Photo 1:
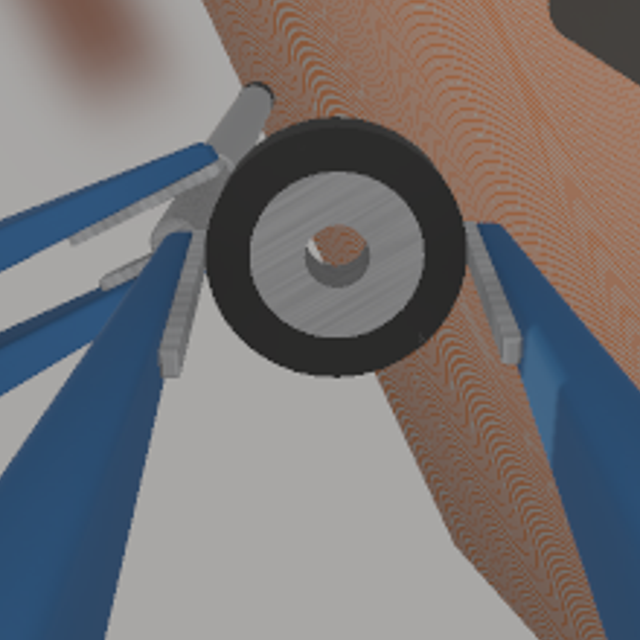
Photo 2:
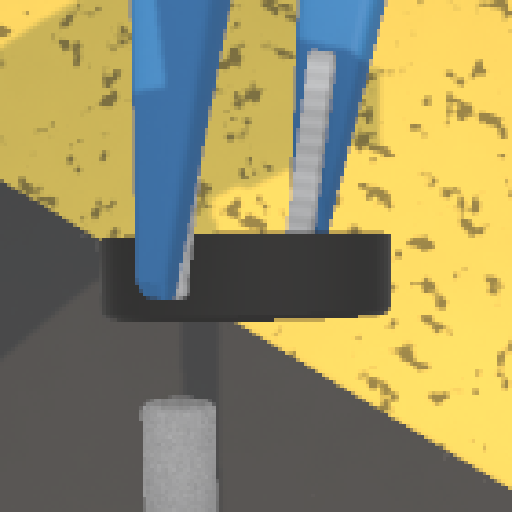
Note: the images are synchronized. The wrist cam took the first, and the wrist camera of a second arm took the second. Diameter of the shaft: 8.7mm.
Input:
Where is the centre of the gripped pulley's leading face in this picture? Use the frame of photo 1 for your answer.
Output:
(336, 236)

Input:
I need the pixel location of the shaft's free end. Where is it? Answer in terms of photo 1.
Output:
(174, 243)

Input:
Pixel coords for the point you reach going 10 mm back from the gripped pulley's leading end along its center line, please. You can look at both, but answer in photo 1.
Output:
(337, 255)

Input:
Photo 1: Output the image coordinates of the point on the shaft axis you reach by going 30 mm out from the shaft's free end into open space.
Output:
(135, 312)

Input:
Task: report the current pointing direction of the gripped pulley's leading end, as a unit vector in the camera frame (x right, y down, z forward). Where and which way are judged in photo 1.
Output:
[-0.07, -0.23, 0.97]

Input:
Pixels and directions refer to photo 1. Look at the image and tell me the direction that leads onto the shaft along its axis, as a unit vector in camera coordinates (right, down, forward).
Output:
[-0.04, -0.26, 0.96]

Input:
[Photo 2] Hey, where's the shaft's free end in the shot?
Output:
(178, 402)

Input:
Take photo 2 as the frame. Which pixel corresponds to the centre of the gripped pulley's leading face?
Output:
(246, 315)

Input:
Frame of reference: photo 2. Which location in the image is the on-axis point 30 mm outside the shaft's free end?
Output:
(174, 137)

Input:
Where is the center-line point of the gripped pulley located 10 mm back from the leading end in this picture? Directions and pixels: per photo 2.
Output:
(245, 243)

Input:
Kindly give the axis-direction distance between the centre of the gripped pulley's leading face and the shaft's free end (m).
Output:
0.008

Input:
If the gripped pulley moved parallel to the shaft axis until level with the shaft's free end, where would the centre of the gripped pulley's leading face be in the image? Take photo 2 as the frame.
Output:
(247, 371)

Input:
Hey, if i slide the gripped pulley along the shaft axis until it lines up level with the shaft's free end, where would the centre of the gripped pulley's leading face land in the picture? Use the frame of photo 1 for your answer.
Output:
(336, 222)

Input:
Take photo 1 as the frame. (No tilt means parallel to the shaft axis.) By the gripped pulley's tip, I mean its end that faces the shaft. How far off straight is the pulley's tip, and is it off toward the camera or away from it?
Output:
2°, away from the camera

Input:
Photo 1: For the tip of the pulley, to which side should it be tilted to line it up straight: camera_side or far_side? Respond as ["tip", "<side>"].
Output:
["tip", "camera_side"]

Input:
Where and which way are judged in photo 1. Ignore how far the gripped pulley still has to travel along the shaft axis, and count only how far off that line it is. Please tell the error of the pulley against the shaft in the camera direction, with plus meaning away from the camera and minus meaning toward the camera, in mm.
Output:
-12 mm

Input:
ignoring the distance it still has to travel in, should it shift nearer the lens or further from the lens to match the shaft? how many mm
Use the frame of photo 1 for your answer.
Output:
further from the lens, 12 mm

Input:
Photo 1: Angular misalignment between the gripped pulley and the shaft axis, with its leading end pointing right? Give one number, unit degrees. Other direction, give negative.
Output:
-1

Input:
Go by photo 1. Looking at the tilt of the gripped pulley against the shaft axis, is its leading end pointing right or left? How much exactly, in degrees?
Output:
1° left
